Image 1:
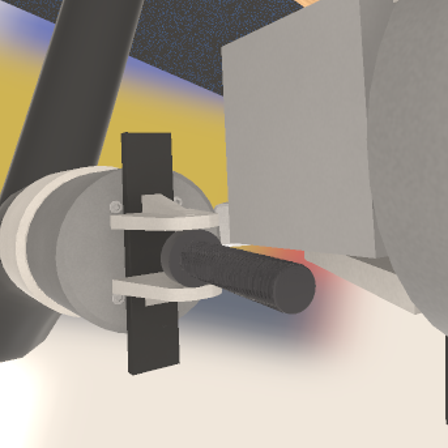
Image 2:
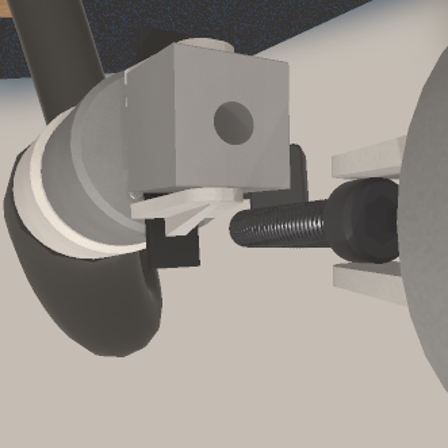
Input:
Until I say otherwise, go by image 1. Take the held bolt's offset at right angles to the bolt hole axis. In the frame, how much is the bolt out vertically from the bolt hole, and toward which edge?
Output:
32.9 mm, toward the bottom edge

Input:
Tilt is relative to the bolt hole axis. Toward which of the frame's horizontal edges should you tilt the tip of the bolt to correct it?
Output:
Toward the top edge

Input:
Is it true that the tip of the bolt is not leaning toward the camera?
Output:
No

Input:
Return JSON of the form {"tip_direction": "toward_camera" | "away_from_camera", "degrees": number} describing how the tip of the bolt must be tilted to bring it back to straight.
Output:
{"tip_direction": "away_from_camera", "degrees": 3.3}

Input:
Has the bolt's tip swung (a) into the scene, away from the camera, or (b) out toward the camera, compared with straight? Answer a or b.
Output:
b
